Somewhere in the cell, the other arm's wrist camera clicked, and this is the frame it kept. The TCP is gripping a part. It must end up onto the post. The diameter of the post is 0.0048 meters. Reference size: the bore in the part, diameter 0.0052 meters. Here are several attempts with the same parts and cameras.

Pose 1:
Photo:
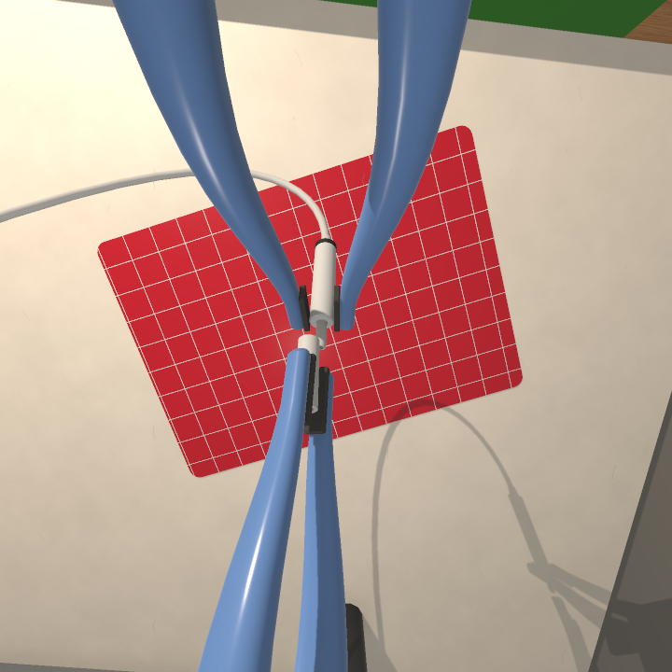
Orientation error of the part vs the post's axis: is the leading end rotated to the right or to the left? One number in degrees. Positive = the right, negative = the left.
-1
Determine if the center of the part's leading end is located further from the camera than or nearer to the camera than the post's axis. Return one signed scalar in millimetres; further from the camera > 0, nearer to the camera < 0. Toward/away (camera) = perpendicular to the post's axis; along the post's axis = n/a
-7
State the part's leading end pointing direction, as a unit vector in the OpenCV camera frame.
[-0.01, -0.82, 0.58]
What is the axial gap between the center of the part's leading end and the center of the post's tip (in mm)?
1 mm

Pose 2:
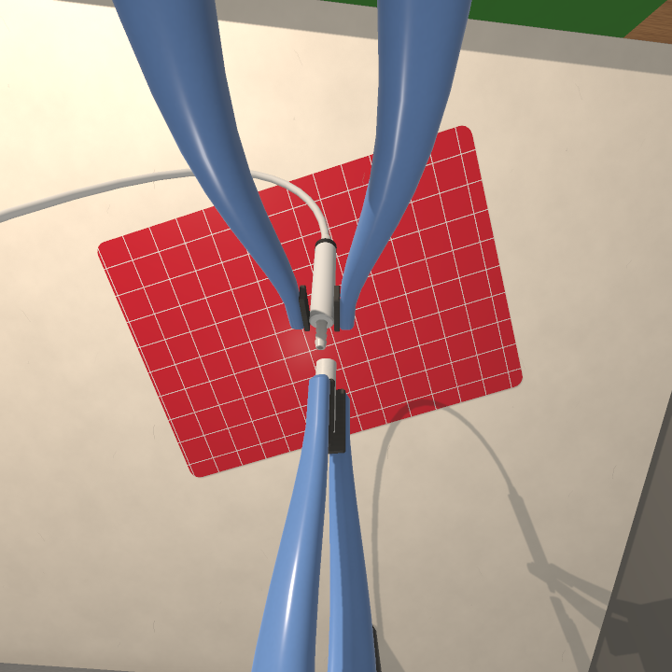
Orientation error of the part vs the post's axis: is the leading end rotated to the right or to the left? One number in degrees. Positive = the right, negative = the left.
0
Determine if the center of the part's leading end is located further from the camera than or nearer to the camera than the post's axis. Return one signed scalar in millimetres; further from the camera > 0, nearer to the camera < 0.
4
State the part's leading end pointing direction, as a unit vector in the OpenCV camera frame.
[0.02, -0.84, 0.54]
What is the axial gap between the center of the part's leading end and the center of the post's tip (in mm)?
5 mm

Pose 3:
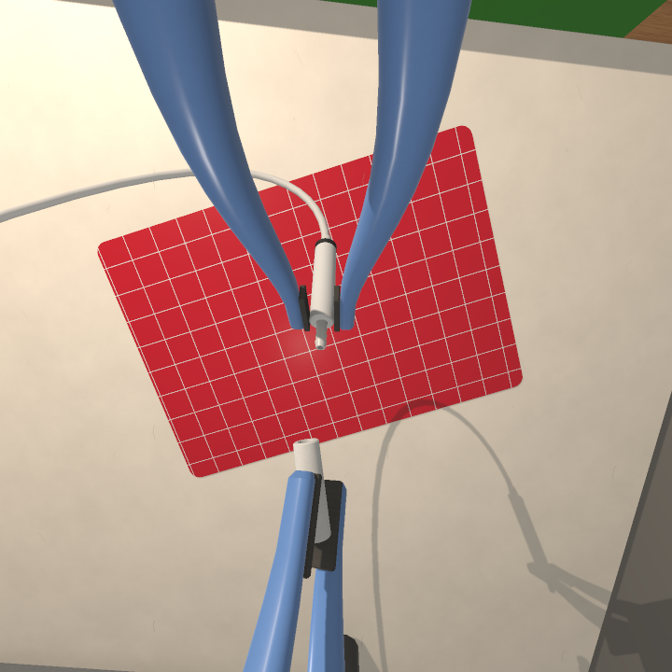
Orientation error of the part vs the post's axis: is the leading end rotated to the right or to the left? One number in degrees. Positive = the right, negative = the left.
-11
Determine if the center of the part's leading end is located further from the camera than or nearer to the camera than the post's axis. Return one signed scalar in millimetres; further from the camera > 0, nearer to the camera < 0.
-7
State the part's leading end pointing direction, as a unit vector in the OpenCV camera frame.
[-0.14, -0.98, 0.16]
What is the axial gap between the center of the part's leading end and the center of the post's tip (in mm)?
38 mm

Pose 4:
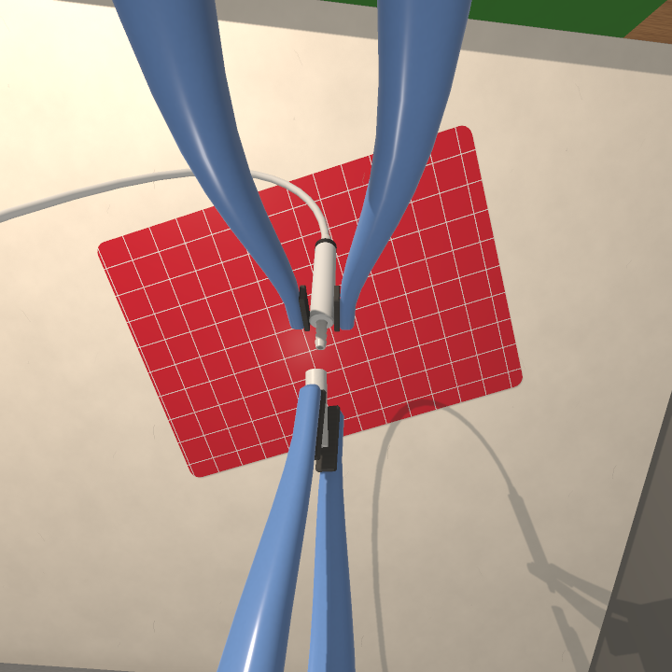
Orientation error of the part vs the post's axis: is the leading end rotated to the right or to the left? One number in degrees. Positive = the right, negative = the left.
-3
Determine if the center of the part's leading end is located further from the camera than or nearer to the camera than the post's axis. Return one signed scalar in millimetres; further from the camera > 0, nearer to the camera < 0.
1
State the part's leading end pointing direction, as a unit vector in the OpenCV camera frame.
[-0.03, -0.89, 0.45]
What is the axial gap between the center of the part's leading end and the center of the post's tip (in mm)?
10 mm

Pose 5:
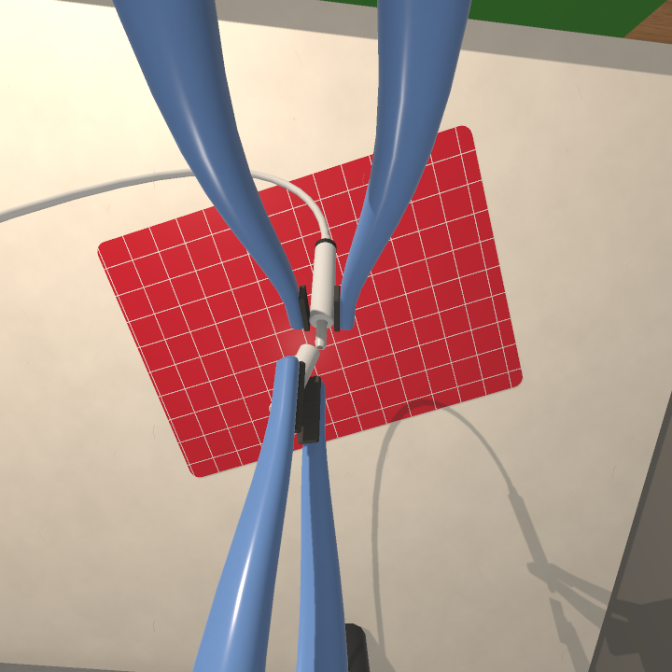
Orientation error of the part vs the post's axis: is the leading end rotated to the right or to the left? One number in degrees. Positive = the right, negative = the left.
18
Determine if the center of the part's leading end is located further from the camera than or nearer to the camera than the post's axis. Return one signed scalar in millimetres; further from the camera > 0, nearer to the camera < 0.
-3
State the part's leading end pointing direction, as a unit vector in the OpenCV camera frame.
[0.31, -0.73, 0.61]
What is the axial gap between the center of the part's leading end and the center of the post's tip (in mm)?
3 mm

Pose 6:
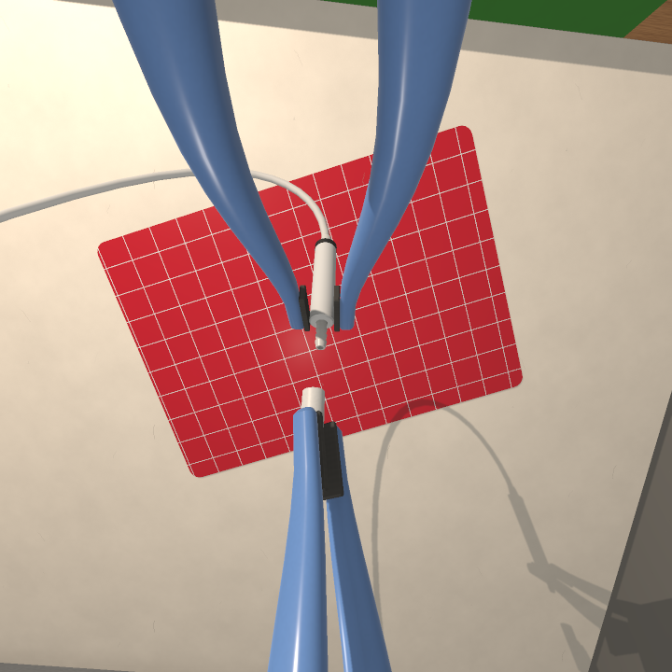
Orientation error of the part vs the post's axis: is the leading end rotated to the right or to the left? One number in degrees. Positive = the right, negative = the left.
-1
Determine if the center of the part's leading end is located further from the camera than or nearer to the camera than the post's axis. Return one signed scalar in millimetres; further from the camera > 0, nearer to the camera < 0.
-2
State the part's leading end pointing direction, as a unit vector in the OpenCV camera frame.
[0.01, -0.85, 0.53]
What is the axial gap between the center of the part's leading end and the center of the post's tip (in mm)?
19 mm

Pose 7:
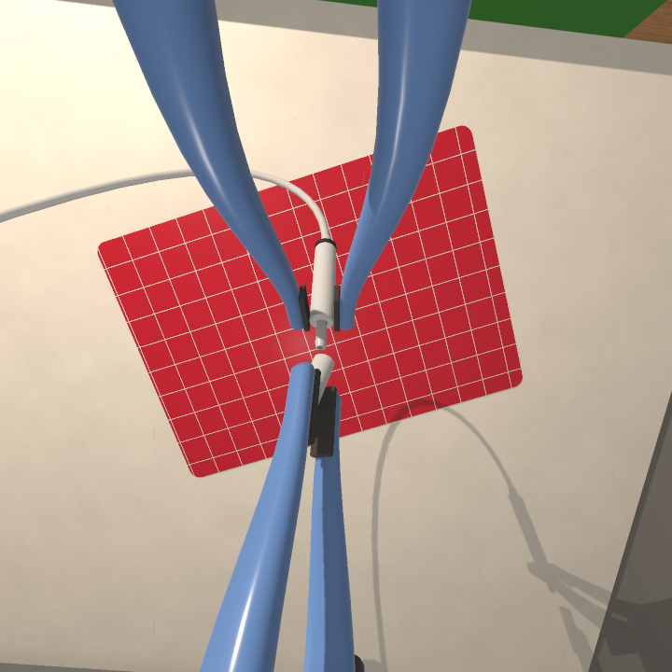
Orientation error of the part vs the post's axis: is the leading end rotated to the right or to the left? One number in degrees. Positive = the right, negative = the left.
17
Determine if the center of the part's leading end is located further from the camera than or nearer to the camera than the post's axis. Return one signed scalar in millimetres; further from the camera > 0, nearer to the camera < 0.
-5
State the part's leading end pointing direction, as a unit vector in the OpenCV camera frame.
[0.29, -0.66, 0.69]
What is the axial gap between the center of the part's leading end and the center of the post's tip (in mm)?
8 mm

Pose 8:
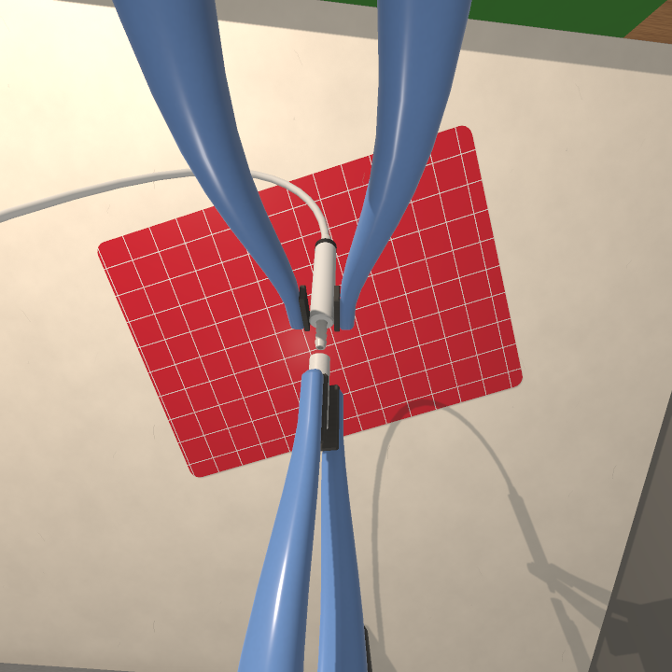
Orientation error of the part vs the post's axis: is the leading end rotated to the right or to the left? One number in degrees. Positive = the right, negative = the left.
0
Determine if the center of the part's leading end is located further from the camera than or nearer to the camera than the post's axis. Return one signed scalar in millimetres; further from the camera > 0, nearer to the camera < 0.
0
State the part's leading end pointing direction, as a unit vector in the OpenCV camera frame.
[0.02, -0.84, 0.54]
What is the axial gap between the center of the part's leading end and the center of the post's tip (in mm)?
4 mm
